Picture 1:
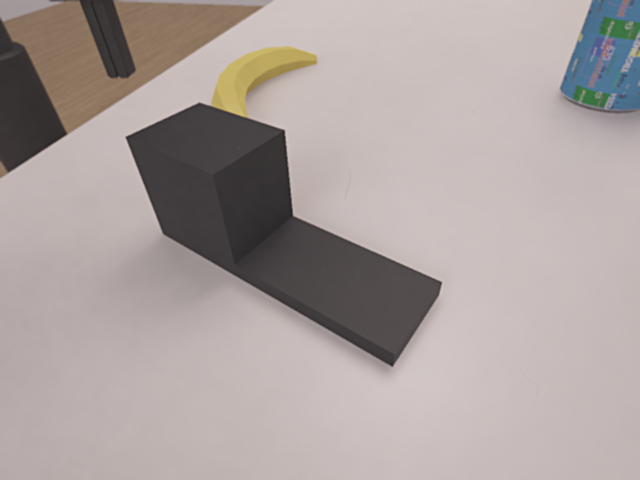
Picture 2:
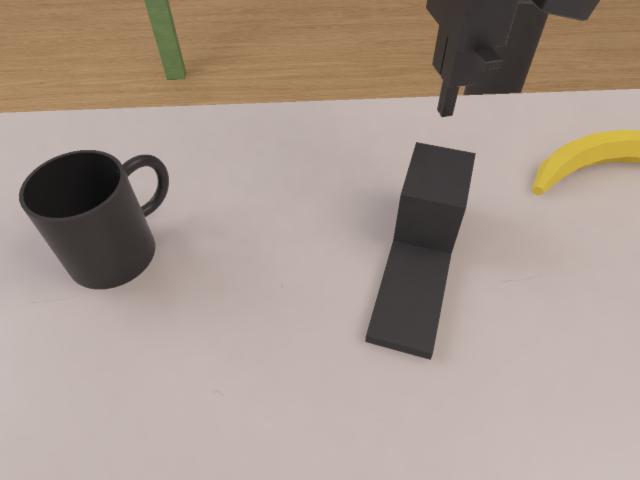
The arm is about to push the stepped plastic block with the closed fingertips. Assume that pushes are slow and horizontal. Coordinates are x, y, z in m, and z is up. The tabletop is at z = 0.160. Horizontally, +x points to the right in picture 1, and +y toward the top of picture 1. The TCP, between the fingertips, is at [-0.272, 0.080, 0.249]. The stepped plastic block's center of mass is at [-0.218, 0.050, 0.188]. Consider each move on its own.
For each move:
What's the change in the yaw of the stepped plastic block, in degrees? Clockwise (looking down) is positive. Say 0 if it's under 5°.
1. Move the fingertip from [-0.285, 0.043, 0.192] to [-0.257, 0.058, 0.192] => 15
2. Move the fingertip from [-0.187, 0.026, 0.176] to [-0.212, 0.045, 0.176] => 0
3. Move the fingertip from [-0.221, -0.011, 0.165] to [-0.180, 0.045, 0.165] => -42
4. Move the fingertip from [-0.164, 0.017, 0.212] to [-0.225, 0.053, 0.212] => 0
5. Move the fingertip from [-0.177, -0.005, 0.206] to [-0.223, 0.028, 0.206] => 9
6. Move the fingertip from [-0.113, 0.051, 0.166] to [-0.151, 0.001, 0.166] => 17
